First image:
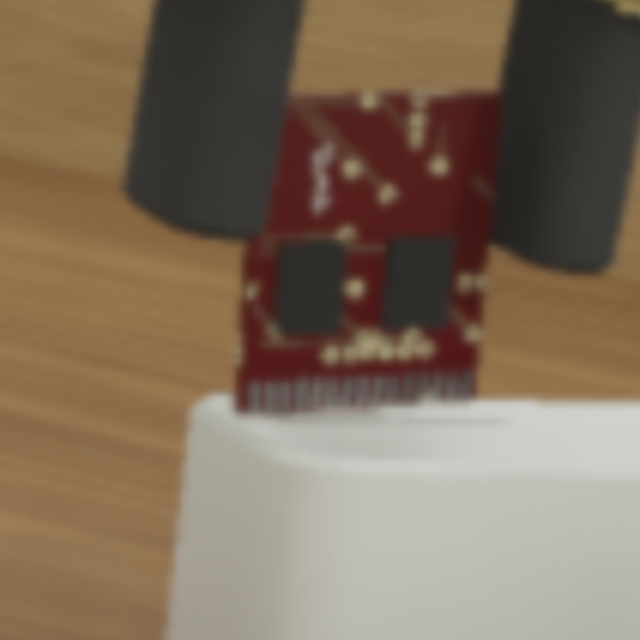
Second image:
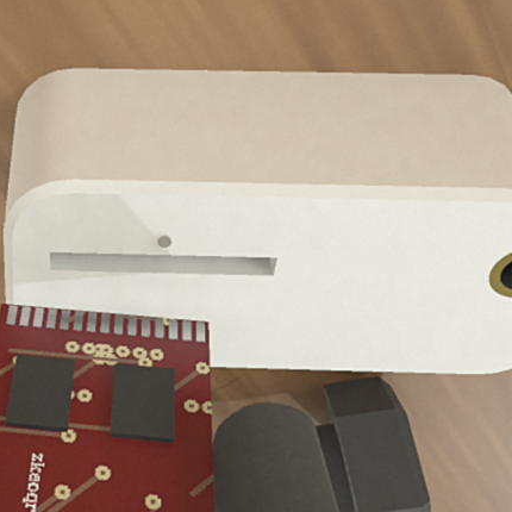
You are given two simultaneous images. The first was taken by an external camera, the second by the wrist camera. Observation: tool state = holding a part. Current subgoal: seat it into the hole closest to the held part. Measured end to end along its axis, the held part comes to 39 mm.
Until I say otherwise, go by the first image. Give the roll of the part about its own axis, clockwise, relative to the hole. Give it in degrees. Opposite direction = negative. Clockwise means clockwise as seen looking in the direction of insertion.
0

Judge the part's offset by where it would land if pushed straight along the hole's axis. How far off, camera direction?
10.7 mm too close to the camera.

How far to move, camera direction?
10.7 mm away from the camera.

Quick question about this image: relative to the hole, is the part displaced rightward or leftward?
It's displaced leftward.

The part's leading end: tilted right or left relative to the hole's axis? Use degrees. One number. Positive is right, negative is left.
2

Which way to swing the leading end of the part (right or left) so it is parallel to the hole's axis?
Left

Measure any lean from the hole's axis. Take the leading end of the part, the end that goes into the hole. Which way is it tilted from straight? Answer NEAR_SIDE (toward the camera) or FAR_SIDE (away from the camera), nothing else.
FAR_SIDE

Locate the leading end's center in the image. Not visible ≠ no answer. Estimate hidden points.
[355, 407]

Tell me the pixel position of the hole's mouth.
[388, 419]

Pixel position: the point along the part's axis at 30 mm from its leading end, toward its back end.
[374, 164]

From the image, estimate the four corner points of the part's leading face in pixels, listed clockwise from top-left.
[232, 412], [469, 398], [475, 402], [237, 416]

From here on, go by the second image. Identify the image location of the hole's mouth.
[162, 264]

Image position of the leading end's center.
[103, 314]

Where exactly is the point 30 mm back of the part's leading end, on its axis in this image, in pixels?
[88, 499]

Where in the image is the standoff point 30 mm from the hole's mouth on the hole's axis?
[179, 432]

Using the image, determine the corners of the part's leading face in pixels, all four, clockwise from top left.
[1, 302], [208, 320], [207, 327], [1, 309]

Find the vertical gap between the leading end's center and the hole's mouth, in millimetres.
3.1 mm

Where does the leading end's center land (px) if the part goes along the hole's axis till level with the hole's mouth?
[103, 300]

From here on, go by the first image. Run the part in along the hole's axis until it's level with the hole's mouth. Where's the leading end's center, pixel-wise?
[352, 432]

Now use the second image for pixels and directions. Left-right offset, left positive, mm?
9.2 mm
